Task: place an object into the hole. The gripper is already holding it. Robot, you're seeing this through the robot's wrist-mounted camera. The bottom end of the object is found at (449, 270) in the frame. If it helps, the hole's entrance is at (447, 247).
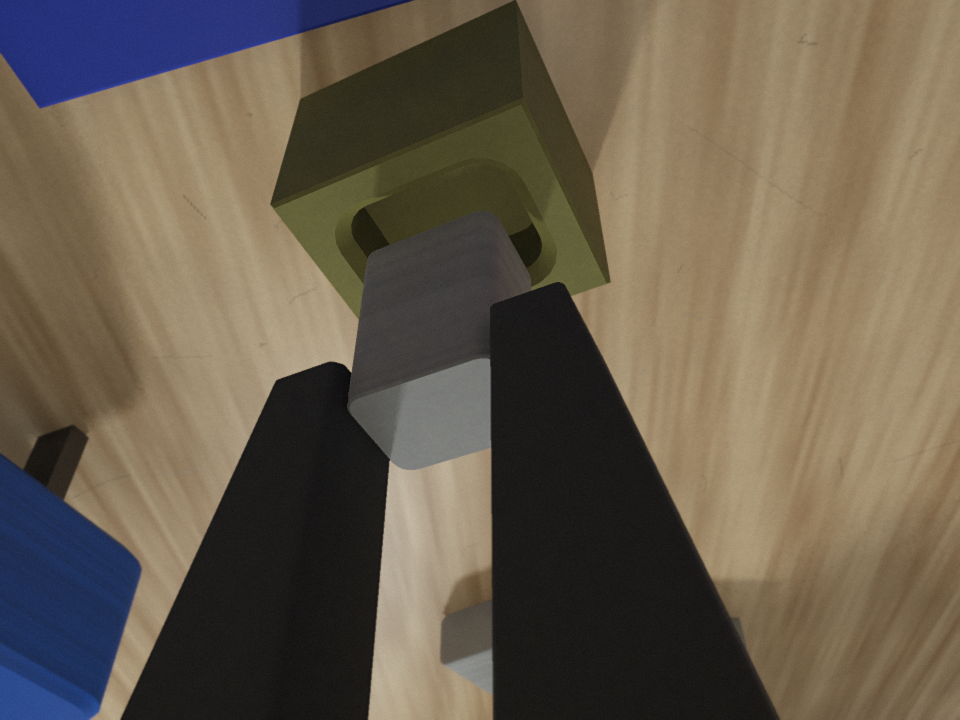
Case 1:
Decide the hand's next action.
It's lined up and straight, so slide it straight in.
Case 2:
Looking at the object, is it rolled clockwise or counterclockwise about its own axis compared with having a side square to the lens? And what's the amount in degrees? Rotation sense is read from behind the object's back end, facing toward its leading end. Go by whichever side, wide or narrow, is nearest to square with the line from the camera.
28° counterclockwise
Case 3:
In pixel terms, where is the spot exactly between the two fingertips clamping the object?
(437, 368)
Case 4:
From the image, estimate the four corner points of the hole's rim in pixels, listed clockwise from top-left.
(336, 225), (496, 161), (552, 268), (405, 320)
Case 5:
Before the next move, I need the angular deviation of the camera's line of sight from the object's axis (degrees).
39
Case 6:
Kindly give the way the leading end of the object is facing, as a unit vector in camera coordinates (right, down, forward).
[0.00, -0.71, 0.71]
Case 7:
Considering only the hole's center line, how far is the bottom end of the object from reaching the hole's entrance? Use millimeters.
2.8 mm
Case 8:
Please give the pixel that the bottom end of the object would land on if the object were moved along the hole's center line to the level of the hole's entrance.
(450, 253)
